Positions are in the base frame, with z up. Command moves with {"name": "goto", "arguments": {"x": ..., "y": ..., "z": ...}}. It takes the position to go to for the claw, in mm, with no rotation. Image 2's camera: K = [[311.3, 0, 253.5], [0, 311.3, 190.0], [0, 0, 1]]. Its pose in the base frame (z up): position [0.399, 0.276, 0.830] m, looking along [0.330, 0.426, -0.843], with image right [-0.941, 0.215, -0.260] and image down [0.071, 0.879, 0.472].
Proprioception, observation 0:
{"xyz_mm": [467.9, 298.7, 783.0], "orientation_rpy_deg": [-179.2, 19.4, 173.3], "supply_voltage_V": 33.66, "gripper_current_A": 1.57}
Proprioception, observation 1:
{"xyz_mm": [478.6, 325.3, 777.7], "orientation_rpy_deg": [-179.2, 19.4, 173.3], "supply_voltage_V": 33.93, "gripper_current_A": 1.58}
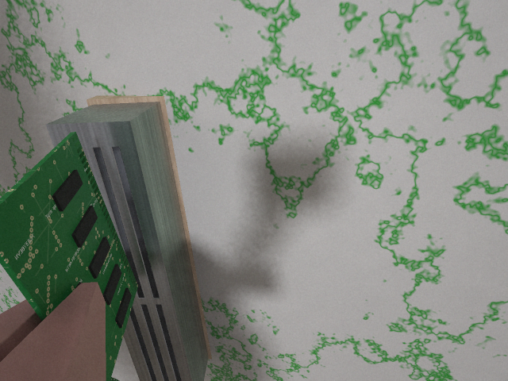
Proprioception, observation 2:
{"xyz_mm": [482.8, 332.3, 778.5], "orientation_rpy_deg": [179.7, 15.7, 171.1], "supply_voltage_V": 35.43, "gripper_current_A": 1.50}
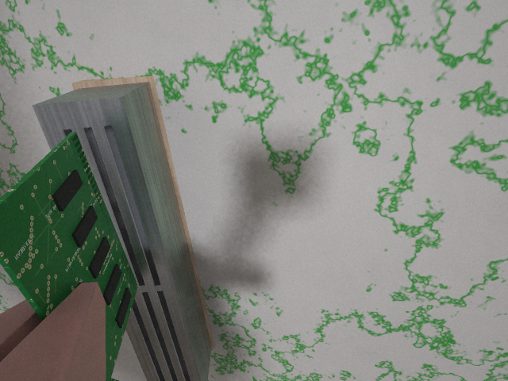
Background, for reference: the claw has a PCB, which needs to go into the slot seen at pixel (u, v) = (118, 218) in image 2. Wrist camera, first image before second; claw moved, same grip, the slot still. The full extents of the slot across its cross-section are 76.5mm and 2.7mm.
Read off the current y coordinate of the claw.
332.3
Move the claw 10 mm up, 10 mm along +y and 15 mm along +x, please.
{"name": "goto", "arguments": {"x": 497.8, "y": 342.3, "z": 788.5}}
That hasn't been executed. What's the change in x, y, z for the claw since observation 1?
[4.2, 7.0, 0.8]
